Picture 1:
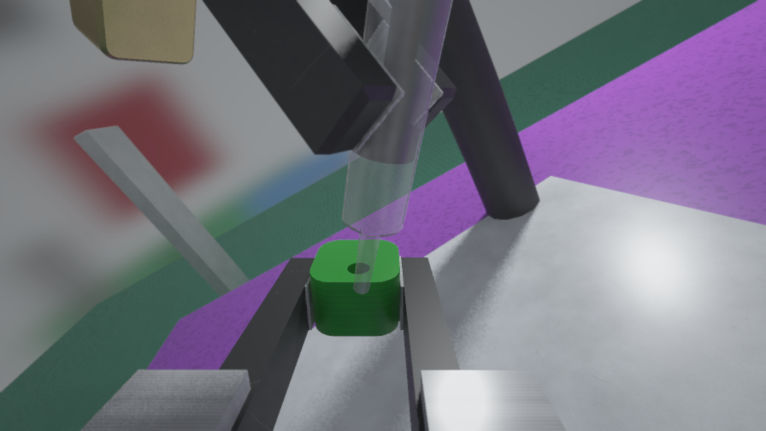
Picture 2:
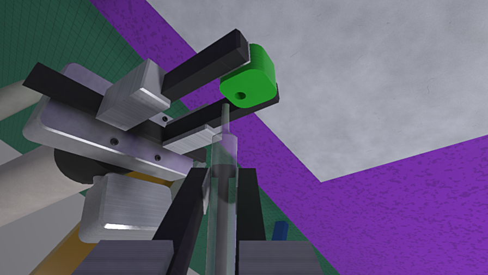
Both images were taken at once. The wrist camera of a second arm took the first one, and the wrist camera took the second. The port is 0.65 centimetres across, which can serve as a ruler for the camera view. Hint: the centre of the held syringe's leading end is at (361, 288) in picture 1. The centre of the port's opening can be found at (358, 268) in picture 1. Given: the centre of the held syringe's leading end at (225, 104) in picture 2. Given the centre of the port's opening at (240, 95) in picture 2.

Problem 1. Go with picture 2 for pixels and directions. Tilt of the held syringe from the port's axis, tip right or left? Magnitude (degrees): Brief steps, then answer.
Tip at (225, 104)
50 mm back along its center line: (223, 193)
If it were straight, that would be at (221, 191)
The difference has a component of 1.4 px right
At about 2.04 px/mm, that's 1.4 / 2.04 = 0.7 mm
Its back end leans asin(0.7 / 50) = 1° that way, so its tip points left
So: Left, 1 degree
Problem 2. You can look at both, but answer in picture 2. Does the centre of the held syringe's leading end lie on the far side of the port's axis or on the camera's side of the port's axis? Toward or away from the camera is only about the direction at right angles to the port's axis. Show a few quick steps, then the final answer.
Picture 2: tip at (225, 104), port at (240, 95)
Picture 1: tip at (361, 288), port at (358, 268)
Let g be the gap along the axis, d the offset away from picture 2's camera, and s the offset to the right in picture 2
s ≈ -7.9 mm
In picture 2 it looks 5.2 mm out along the axis: 0.77 g + 0.63 d + 0.03 s = 5.2
In picture 1 it looks -5.2 mm out along the axis: 0.86 g - 0.34 d + 0.37 s = -5.2
Solving: g = 0.5 mm, d = 8.0 mm
So: Far side
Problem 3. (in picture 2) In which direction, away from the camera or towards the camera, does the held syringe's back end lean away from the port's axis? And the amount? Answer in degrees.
Away, 12 degrees
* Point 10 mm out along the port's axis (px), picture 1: (357, 236)
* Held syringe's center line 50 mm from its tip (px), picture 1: (396, 77)
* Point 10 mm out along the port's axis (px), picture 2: (239, 110)
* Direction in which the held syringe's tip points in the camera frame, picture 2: [0.00, -0.96, 0.28]
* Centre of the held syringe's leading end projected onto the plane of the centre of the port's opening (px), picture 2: (225, 104)
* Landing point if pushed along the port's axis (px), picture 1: (361, 290)
